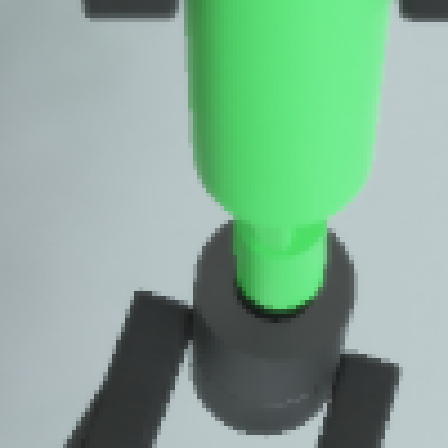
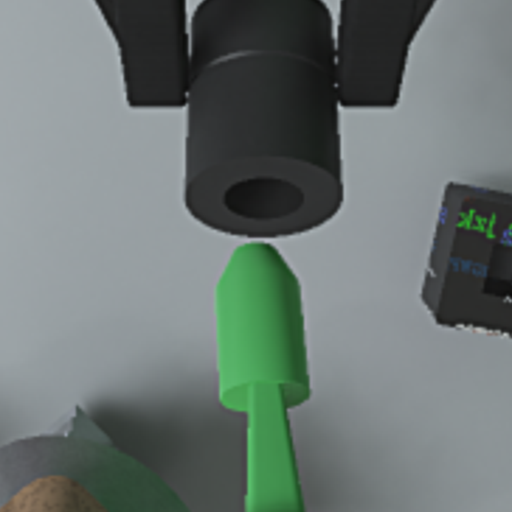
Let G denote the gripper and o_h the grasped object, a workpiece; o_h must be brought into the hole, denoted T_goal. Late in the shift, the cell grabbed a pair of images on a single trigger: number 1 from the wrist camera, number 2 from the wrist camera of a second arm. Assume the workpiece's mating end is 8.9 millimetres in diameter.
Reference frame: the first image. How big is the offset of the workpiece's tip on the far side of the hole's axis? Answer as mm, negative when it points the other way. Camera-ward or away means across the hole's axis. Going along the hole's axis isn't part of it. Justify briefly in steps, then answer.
The first image: tip at (279, 286), hole at (275, 282)
The second image: tip at (255, 252), hole at (263, 199)
Let g be the gap along the axis, d the offset away from the first image's camera, and s the offset to the right in the first image
s ≈ 0.5 mm
In the first image it looks -0.3 mm out along the axis: 0.4 g + 0.92 d = -0.3
In the second image it looks 5.6 mm out along the axis: 0.86 g + 0.51 d + 0.06 s = 5.6
Solving: g = 9.0 mm, d = -4.2 mm
So: -4.2
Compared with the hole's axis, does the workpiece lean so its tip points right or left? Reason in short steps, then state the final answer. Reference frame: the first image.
Tip at (279, 286)
50 mm back along its center line: (286, 23)
If it were straight, that would be at (317, 41)
The difference has a component of 34.4 px left
At about 12.4 px/mm, that's 34.4 / 12.4 = 2.8 mm
Its back end leans asin(2.8 / 50) = 3° that way, so its tip points right
So: right
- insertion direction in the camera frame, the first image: [-0.06, 0.51, 0.86]
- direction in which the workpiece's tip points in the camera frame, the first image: [-0.01, 0.54, 0.84]
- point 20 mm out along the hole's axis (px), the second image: (265, 365)
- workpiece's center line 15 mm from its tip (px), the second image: (264, 388)
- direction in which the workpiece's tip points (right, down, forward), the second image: [-0.06, -0.83, 0.55]
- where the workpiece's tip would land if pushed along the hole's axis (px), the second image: (254, 179)
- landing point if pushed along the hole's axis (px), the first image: (274, 319)
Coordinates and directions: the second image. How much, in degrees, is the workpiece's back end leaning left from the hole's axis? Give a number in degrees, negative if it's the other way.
-3
